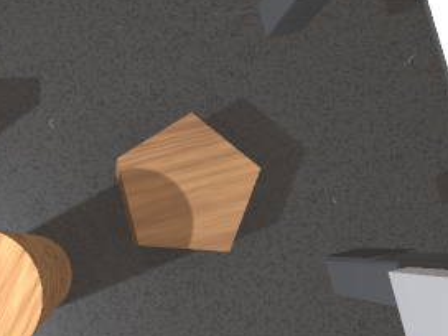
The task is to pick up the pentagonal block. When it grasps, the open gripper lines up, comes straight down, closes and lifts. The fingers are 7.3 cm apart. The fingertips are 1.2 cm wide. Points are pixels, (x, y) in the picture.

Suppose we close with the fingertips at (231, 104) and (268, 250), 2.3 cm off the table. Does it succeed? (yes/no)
no
